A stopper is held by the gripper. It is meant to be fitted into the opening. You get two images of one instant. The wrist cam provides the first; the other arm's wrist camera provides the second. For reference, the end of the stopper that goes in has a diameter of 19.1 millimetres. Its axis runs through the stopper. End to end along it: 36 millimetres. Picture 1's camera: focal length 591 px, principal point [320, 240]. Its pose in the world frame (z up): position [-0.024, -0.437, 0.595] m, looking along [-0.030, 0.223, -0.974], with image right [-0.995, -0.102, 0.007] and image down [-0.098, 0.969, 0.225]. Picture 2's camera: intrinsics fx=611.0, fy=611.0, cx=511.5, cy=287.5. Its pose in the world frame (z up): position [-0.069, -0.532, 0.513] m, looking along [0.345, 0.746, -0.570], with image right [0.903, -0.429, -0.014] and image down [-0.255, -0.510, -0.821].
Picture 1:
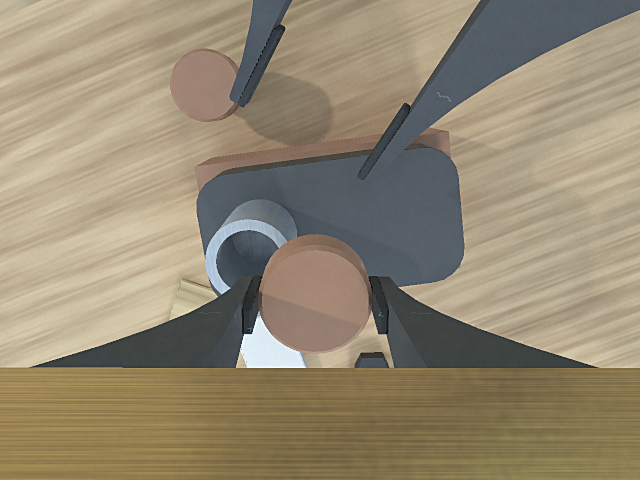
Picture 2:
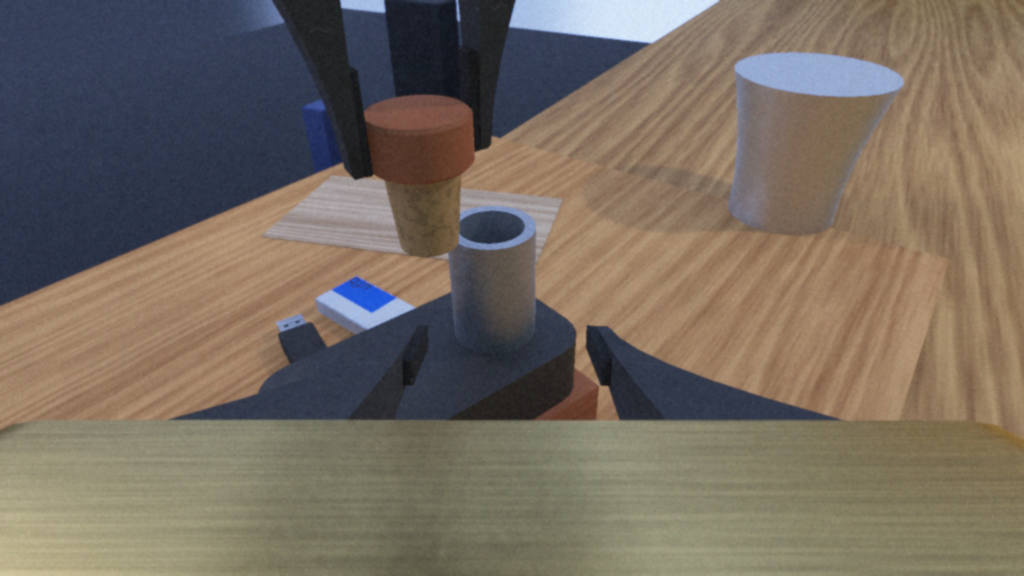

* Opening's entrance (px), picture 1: [249, 262]
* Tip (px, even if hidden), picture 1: [315, 261]
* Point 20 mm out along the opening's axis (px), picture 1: [240, 282]
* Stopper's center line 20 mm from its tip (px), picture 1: [315, 281]
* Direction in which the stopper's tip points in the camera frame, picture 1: [-0.01, -0.22, 0.97]
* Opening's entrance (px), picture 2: [491, 226]
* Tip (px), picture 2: [429, 241]
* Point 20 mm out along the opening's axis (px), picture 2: [488, 160]
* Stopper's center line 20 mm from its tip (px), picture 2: [422, 173]
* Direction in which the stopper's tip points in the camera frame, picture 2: [0.01, 0.82, 0.57]
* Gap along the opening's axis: 1 mm
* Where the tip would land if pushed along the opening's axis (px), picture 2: [430, 246]
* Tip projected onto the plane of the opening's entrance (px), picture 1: [315, 260]
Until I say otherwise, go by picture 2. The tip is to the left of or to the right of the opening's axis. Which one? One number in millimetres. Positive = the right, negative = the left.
-17
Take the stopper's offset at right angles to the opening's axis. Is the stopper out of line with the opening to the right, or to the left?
left
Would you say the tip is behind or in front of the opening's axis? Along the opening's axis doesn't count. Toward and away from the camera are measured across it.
In front
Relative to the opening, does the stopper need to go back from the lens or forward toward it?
Back from the lens, 9 mm.
